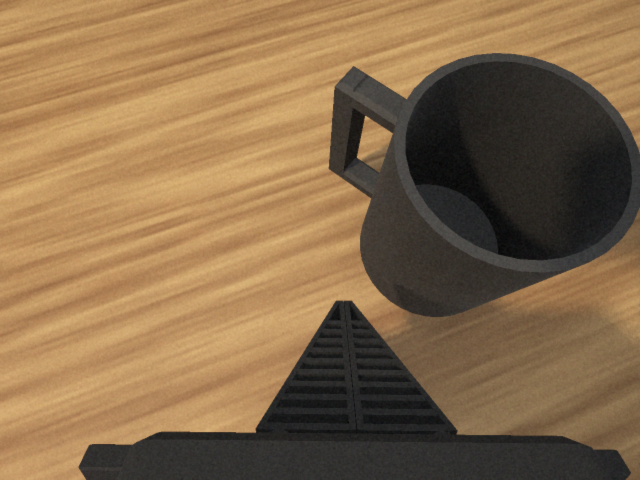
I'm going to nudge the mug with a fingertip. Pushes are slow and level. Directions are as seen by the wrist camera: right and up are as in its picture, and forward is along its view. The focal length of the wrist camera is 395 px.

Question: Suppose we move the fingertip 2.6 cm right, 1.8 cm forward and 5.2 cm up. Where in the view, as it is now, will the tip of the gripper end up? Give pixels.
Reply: (403, 176)

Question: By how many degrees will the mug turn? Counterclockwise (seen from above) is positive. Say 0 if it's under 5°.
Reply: -15
